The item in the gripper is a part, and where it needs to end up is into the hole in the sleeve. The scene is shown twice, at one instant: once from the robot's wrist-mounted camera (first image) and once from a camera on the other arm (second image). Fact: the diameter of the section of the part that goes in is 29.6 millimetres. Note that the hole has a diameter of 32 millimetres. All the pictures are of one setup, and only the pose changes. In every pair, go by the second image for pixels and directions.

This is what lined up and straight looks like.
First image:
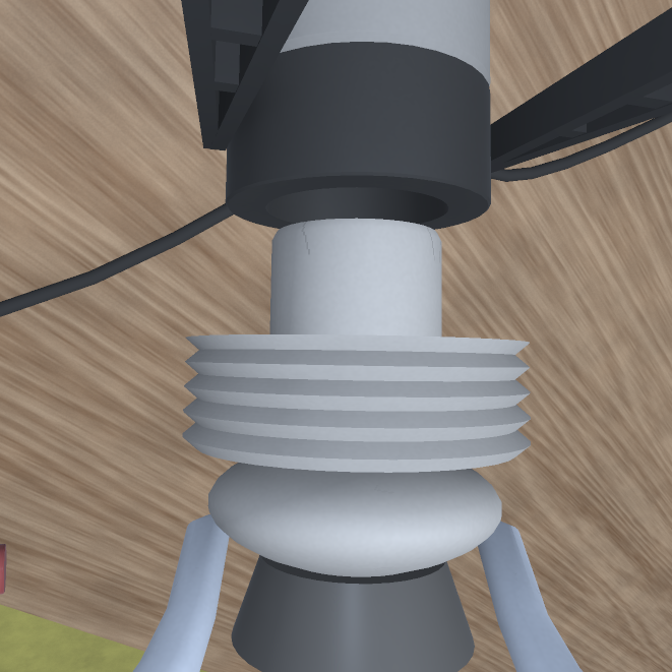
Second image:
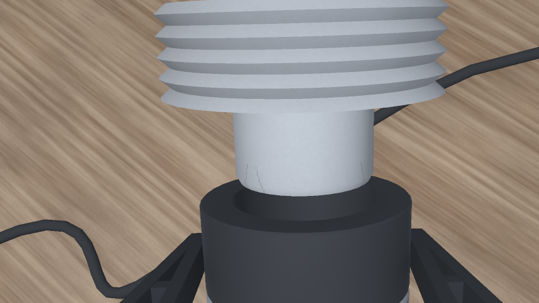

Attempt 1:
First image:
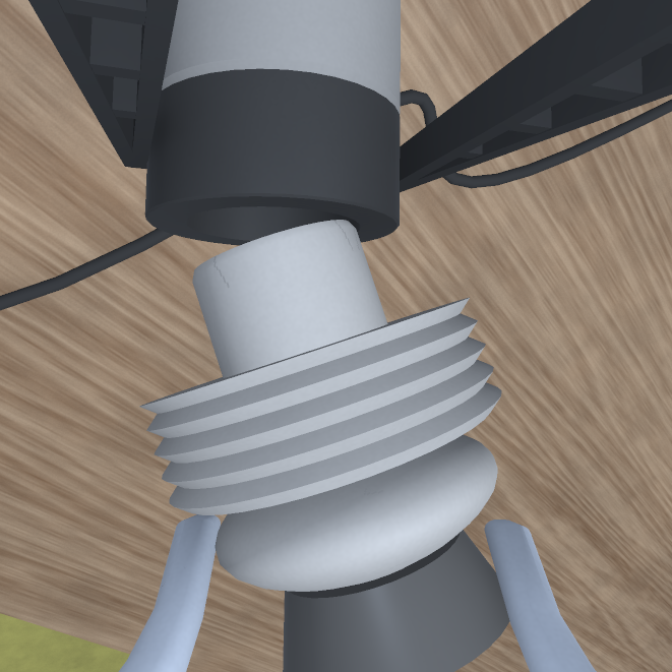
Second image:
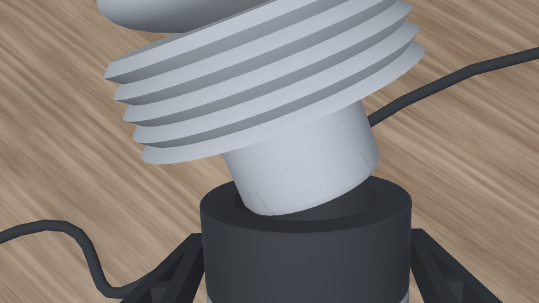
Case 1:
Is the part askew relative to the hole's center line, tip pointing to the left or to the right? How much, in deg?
right, 18.8°
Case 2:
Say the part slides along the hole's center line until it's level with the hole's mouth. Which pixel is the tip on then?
(312, 204)
